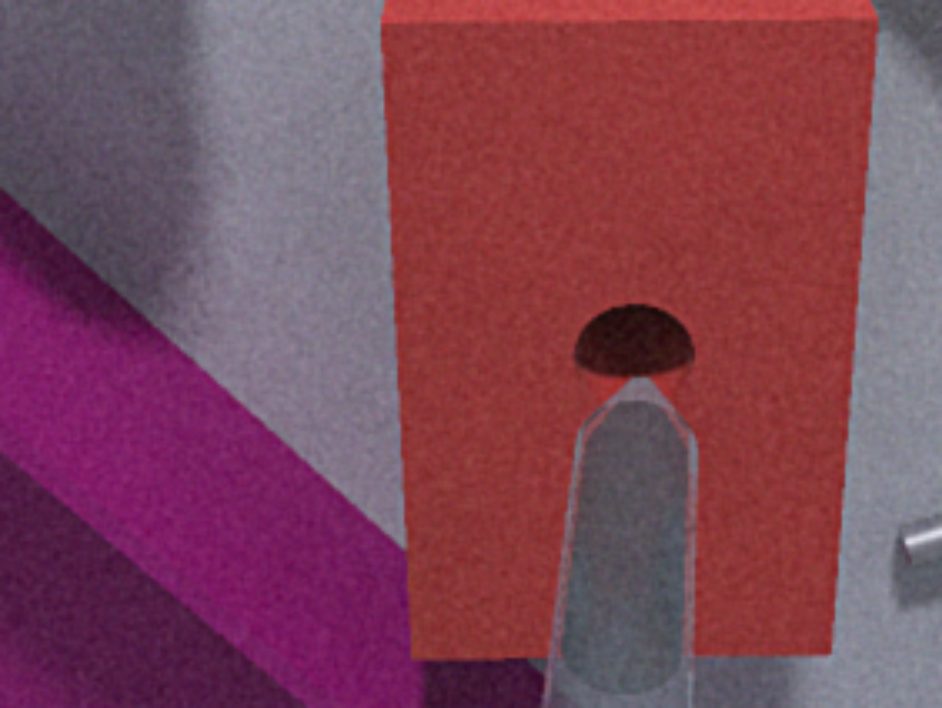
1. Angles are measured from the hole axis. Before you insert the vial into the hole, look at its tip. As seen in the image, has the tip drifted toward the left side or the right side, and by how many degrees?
The right side, 5 degrees
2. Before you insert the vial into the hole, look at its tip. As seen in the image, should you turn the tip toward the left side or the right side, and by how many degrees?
The left side, 5 degrees
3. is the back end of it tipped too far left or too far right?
left
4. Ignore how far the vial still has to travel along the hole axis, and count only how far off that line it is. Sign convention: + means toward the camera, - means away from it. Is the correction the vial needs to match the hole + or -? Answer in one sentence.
The correction is -.
